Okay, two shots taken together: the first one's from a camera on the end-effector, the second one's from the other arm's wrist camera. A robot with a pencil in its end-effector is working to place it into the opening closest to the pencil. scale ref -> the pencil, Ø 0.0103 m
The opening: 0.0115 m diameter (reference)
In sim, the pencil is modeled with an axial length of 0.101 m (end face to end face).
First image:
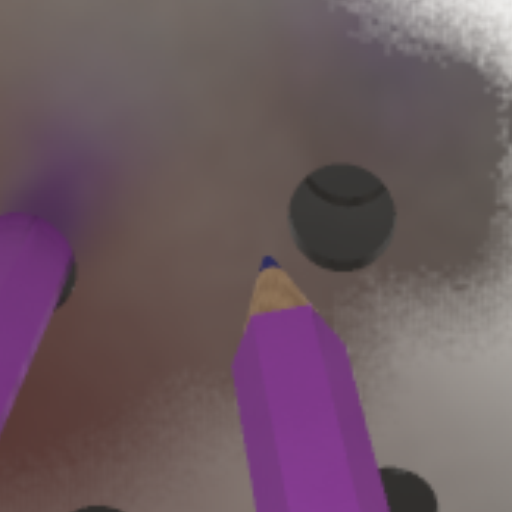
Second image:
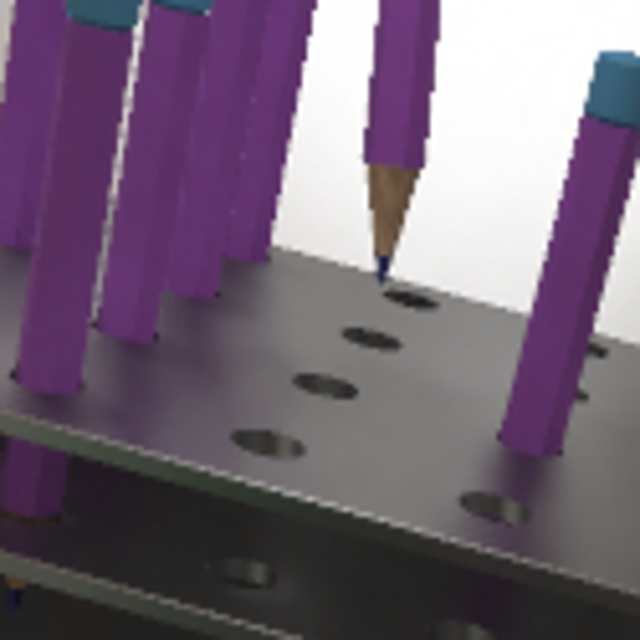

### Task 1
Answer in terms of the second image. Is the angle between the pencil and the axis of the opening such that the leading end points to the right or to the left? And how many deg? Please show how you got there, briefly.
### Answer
Leading end at (381, 283)
30 mm back along its center line: (401, 87)
If it were straight, that would be at (423, 93)
The difference has a component of 22.4 px to the left
At about 6.54 px/mm, that's 22.4 / 6.54 = 3.4 mm
Its rear end leans asin(3.4 / 30) = 7° that way, so its leading end points to the right
Answer: 7° right
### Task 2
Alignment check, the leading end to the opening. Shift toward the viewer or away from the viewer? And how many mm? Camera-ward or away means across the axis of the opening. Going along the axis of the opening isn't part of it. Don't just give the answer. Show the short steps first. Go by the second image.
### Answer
The second image: leading end at (381, 283), opening at (325, 386)
The first image: leading end at (267, 260), opening at (341, 218)
Let g be the gap along the axis, d the offset away from the second image's camera, and s the offset to the right in the second image
s ≈ 5.3 mm
In the second image it looks 17.6 mm out along the axis: 0.96 g + 0.29 d = 17.6
In the first image it looks 4.5 mm out along the axis: 0.32 g + 0.86 d + 0.4 s = 4.5
Solving: g = 19.7 mm, d = -4.6 mm
Answer: 4.6 mm away
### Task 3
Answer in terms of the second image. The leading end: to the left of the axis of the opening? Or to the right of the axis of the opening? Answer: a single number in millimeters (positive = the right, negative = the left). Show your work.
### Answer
Leading end at (381, 283), opening at (325, 386)
Gap along the axis ≈ 19.8 mm
Pushed straight in, it lands at (355, 401)
Its miss has a component of 32.5 px to the right
Scale that way ≈ 6.13 px/mm
Offset = 32.5 / 6.13 = 5.3 mm
Answer: 5.3
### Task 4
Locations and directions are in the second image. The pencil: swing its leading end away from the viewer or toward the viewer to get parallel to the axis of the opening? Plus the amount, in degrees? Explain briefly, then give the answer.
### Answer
If it were straight, the pencil would be seen about 76° from end-on
It's seen about 85° from end-on
Its rear end leans 85 - 76 = 9° away from the viewer, so its leading end points toward the viewer
Answer: 9° away
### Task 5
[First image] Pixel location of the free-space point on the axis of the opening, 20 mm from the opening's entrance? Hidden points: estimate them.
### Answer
(335, 288)
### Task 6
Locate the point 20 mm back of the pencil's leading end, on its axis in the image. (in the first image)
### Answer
(290, 365)
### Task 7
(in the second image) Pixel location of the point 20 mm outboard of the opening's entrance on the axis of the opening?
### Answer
(350, 268)
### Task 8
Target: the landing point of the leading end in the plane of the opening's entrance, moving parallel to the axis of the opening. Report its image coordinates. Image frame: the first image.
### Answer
(280, 193)
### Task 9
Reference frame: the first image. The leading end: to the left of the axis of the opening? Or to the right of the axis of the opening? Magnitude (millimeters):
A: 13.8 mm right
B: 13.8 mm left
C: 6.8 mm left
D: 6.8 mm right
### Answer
C
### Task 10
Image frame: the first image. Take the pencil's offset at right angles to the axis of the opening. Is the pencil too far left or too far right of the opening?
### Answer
left
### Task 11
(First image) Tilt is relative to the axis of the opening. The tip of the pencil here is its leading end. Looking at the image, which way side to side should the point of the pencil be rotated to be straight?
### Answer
Right
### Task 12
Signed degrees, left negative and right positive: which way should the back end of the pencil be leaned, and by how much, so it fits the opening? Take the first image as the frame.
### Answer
-10°
